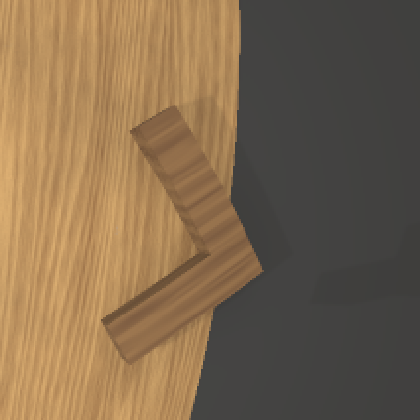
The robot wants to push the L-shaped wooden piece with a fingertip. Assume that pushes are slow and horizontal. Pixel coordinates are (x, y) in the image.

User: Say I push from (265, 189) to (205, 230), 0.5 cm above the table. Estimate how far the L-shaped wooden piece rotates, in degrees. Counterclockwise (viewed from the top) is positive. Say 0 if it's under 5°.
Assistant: 0
